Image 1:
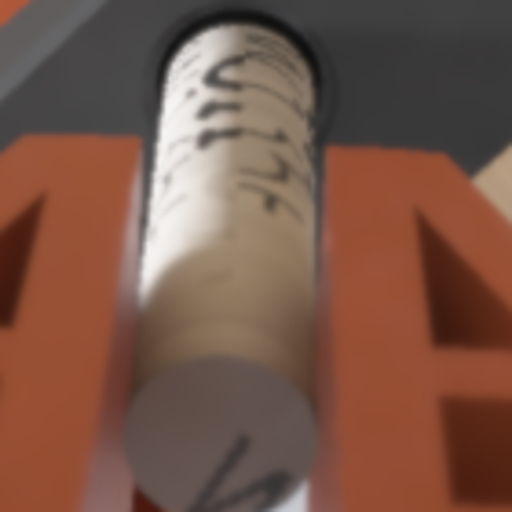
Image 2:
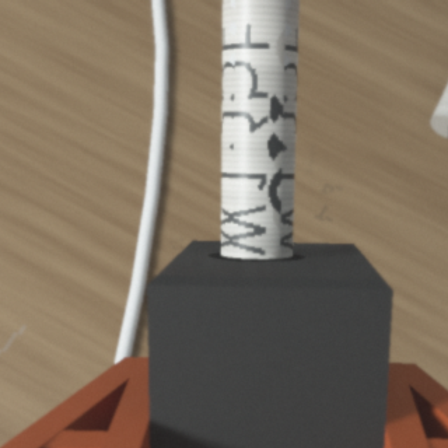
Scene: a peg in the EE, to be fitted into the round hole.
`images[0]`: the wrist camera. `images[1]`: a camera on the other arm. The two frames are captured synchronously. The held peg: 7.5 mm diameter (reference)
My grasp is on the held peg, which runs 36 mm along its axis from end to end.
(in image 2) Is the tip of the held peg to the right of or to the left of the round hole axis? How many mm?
0 mm
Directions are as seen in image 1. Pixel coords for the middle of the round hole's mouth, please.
(239, 93)
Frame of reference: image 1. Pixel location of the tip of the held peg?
(239, 94)
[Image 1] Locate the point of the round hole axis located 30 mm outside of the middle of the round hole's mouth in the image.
(224, 365)
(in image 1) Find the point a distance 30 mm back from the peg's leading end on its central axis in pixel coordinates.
(224, 366)
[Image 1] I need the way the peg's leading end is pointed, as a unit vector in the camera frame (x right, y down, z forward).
[0.01, -0.43, 0.90]
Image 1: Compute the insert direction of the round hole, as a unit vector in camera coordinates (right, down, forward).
[0.01, -0.43, 0.90]
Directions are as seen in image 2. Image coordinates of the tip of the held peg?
(256, 254)
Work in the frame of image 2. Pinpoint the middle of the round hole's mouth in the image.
(256, 256)
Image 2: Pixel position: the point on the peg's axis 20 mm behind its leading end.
(260, 51)
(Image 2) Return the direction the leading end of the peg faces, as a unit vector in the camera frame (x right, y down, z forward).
[-0.02, 0.96, 0.27]
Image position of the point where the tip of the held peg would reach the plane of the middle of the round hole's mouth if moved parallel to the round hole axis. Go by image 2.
(256, 256)
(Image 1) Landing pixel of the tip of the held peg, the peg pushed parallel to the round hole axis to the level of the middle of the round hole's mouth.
(239, 93)
